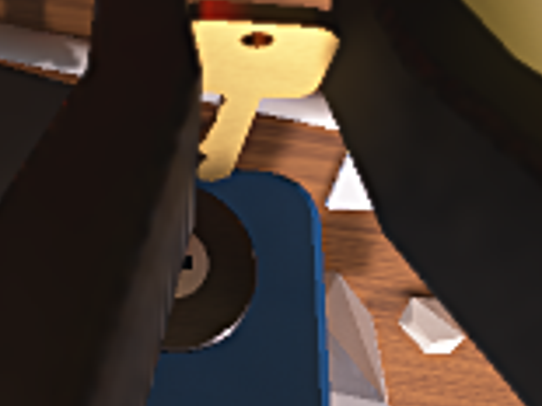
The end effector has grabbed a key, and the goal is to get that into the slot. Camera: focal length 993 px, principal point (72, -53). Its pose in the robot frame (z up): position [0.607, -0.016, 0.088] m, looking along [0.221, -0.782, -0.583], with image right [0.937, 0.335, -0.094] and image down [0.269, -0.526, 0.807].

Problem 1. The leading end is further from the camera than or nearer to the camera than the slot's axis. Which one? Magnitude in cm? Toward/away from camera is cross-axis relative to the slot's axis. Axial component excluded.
Further, 0.63 cm
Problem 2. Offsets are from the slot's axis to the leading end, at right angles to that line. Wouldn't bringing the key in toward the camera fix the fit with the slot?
Yes
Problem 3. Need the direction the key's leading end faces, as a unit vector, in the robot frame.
[0.32, -0.95, -0.04]
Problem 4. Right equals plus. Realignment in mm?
-1.8 mm
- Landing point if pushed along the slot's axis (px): (191, 231)
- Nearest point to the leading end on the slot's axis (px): (186, 208)
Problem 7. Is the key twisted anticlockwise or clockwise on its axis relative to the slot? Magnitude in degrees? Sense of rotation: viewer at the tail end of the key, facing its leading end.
Anticlockwise, 1 deg
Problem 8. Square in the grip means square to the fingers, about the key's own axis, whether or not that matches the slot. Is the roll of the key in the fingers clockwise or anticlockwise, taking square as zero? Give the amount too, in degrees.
Clockwise, 4 deg
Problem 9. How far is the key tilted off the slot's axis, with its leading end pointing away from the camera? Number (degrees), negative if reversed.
2
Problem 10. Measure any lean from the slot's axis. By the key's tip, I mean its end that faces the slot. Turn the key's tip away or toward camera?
toward
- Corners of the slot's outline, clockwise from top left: (152, 252), (192, 256), (192, 270), (151, 266)
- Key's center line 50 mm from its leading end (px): (260, 19)
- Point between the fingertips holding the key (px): (250, 21)
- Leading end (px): (207, 175)
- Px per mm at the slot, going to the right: 5.8
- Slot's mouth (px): (172, 261)
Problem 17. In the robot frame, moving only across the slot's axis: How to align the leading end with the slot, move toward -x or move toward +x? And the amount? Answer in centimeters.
-x, 0.30 cm
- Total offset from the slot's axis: 0.65 cm
